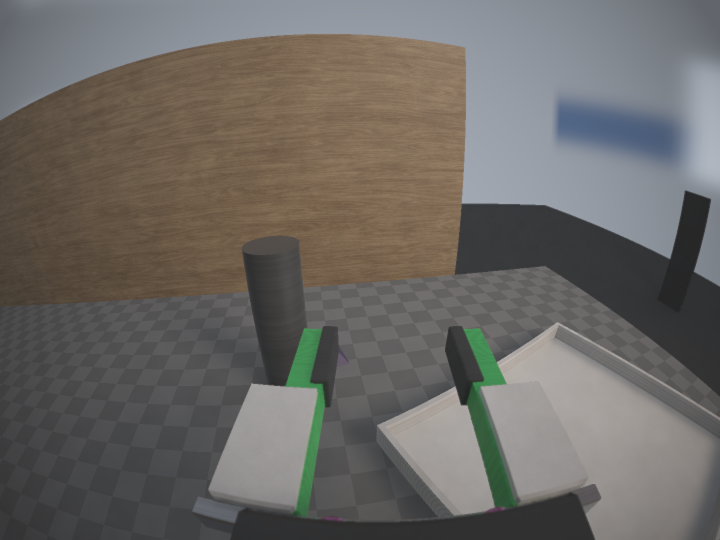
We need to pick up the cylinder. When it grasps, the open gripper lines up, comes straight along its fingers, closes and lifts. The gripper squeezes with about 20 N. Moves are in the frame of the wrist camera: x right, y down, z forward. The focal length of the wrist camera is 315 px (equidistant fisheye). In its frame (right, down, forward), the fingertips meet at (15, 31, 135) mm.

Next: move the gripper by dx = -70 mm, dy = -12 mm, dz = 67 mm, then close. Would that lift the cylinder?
Yes.
